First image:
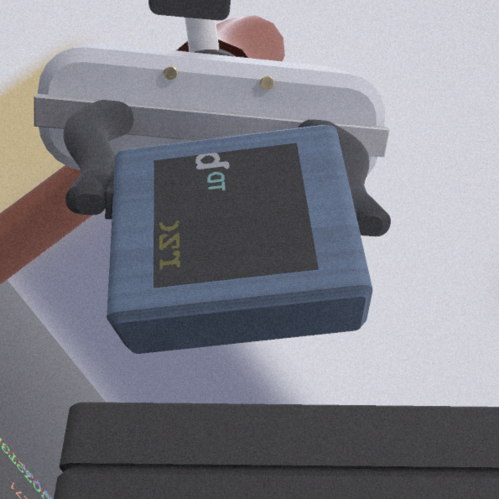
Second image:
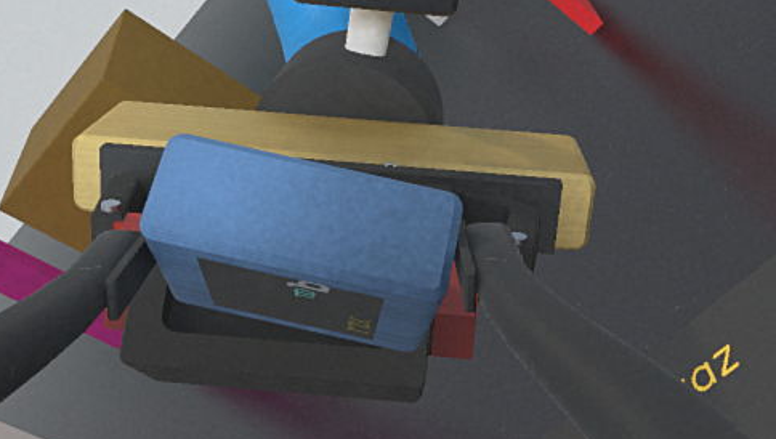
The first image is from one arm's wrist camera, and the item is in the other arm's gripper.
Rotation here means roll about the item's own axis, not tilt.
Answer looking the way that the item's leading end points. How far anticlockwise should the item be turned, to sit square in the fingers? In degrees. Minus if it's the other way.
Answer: +13
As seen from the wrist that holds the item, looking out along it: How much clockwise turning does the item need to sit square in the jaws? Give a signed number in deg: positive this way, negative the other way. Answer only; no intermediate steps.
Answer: -13
